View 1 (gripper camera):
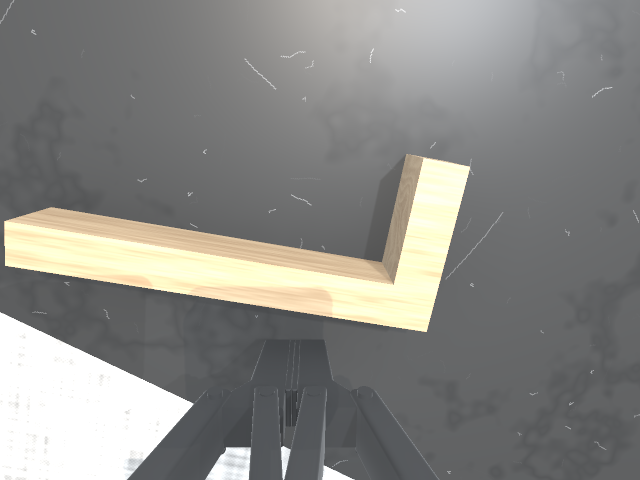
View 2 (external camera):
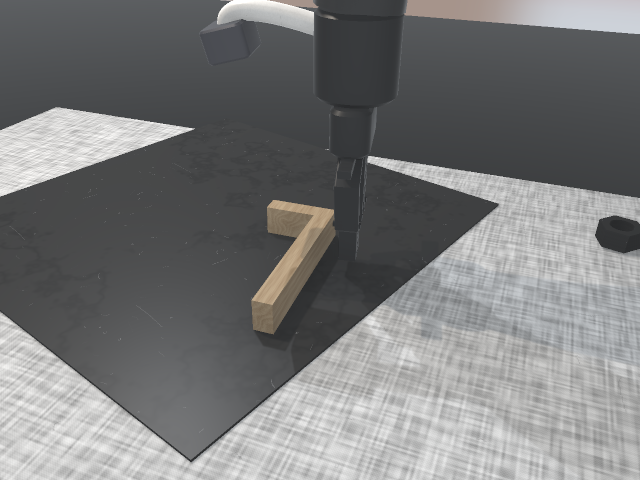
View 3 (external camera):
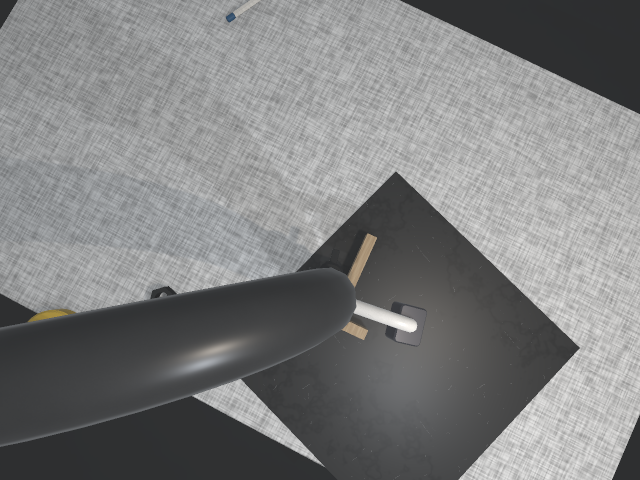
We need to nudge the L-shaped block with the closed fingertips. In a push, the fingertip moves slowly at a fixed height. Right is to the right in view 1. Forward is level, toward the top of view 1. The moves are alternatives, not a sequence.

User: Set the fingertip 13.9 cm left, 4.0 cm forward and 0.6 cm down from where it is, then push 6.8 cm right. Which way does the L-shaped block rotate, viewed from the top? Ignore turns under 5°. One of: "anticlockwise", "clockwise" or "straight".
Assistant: straight

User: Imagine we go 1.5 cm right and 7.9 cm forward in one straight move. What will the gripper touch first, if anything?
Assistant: The L-shaped block

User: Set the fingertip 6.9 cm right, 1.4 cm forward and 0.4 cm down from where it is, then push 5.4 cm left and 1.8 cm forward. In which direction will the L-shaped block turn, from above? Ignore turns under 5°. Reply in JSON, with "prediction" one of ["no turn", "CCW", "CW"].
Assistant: {"prediction": "no turn"}
